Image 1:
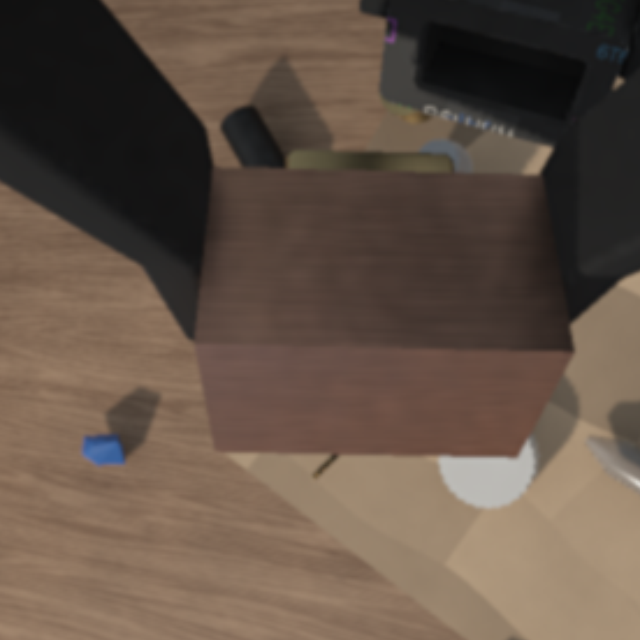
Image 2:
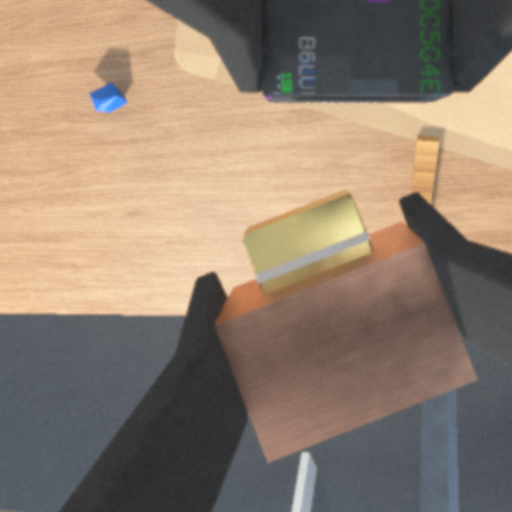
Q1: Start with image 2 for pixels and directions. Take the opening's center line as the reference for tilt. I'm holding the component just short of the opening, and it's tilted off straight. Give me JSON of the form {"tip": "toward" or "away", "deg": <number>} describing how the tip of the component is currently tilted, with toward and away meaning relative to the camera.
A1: {"tip": "toward", "deg": 2}
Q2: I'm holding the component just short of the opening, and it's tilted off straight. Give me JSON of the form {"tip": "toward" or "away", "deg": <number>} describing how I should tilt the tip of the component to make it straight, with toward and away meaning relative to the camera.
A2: {"tip": "away", "deg": 2}
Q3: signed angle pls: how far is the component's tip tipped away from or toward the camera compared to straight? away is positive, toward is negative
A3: -2°
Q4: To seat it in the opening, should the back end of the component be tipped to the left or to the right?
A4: left
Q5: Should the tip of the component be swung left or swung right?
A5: It should be swung right.
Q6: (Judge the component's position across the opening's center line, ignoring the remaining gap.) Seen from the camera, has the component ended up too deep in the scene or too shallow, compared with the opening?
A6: Too deep
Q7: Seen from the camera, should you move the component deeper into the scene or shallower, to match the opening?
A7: Shallower
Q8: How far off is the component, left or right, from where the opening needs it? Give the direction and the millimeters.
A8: 14 mm left
